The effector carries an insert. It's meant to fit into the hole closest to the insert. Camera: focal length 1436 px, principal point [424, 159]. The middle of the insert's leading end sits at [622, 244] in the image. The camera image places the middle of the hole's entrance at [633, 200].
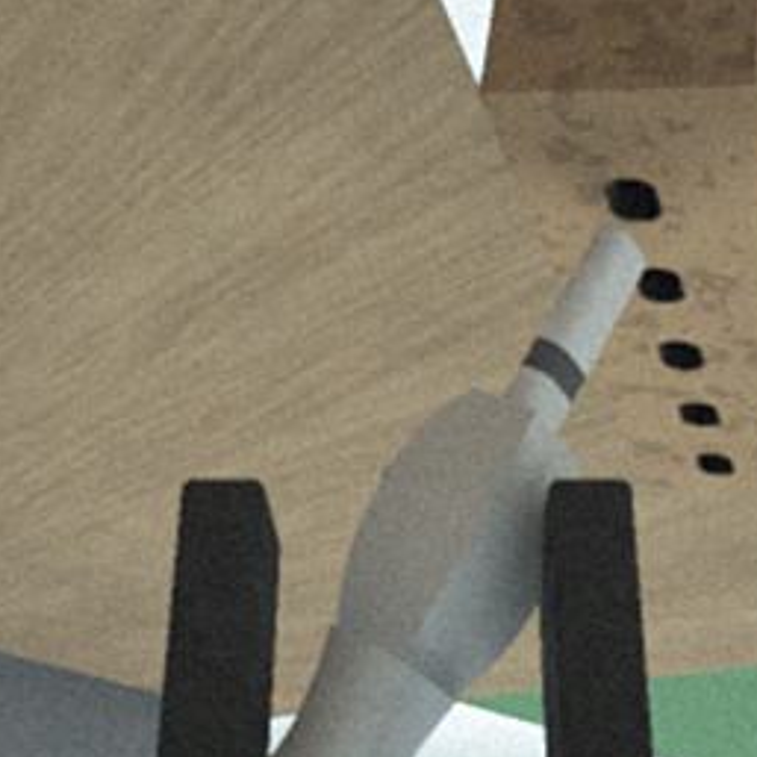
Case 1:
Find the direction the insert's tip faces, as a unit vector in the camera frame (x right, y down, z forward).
[0.49, -0.79, 0.36]

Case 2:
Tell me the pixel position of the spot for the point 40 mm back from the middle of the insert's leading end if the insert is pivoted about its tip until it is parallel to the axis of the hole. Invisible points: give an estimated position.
[577, 742]

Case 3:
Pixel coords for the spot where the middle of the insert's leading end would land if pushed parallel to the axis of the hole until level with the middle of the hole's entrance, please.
[625, 217]

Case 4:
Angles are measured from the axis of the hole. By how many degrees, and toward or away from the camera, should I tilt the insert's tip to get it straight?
4 degrees, away from the camera.

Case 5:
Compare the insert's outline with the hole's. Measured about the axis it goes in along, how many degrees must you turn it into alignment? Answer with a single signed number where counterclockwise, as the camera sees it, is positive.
-12 degrees

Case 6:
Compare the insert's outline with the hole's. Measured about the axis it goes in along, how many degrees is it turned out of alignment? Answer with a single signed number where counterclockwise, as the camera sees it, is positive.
+12 degrees

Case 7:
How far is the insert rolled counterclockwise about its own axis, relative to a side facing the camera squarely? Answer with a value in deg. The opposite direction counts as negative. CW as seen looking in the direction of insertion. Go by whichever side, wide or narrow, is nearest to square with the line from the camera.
34

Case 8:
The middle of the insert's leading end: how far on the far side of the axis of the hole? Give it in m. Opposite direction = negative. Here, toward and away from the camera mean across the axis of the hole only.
0.003

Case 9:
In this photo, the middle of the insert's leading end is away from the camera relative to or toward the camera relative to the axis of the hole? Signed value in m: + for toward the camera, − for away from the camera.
-0.003

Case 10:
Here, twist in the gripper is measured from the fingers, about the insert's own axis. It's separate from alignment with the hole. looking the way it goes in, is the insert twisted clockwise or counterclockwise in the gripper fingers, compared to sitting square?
counterclockwise

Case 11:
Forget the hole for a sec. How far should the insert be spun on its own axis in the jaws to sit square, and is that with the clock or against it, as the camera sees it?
30 degrees with the clock
